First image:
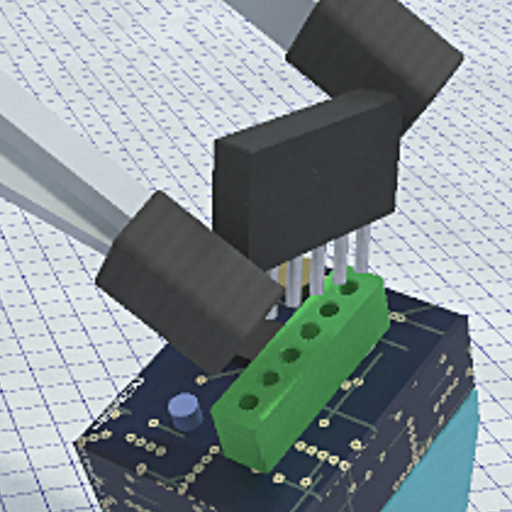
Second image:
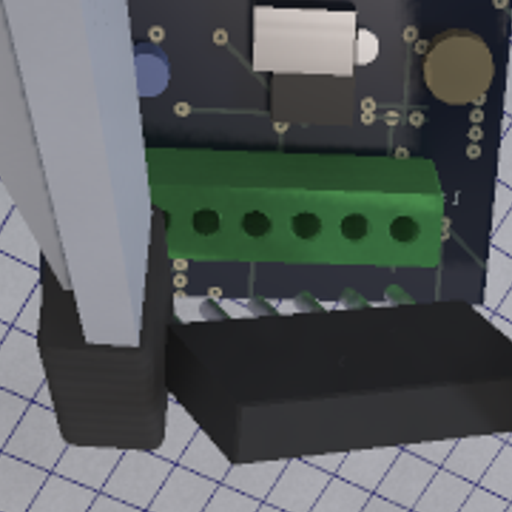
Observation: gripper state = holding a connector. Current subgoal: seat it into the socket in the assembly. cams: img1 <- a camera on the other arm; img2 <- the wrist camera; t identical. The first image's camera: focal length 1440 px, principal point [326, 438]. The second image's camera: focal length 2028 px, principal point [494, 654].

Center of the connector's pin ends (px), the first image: [304, 298]
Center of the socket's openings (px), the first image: [299, 342]
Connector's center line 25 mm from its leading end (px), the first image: [313, 122]
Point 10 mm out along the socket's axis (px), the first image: [287, 292]
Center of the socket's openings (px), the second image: [280, 226]
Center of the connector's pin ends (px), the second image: [279, 302]
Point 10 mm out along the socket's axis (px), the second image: [286, 267]
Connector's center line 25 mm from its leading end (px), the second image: [392, 413]
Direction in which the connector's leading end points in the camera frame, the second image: [-0.48, -0.53, 0.70]
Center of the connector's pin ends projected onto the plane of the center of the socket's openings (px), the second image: [274, 256]
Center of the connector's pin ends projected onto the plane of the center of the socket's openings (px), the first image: [316, 352]
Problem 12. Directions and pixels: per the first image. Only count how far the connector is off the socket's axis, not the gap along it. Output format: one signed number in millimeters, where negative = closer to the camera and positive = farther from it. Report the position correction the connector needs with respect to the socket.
2.8
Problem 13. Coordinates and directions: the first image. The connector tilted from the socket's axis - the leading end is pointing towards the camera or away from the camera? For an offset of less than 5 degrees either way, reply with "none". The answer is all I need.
Towards
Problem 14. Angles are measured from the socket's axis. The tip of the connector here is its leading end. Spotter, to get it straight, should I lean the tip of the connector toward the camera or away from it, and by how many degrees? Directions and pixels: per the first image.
Away from the camera, 16°
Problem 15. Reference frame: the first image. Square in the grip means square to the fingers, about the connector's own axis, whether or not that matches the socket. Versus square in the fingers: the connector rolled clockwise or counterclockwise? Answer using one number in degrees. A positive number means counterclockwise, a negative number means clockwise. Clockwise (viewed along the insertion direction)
-3
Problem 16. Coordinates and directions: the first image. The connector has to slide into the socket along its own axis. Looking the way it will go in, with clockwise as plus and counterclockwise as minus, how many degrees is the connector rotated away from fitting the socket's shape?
+4°
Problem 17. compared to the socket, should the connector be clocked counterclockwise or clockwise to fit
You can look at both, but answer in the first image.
counterclockwise
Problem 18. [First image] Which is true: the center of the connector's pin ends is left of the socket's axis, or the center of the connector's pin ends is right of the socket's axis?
Right
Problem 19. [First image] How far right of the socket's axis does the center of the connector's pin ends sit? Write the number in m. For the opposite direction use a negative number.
0.0021
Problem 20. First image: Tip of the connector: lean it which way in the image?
Right
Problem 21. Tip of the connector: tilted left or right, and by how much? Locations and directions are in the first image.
Left by 14°
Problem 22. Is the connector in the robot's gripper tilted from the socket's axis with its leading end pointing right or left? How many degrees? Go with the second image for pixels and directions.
Left, 21 degrees
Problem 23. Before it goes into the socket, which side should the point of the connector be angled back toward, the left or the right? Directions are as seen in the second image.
It should be angled back toward the right.
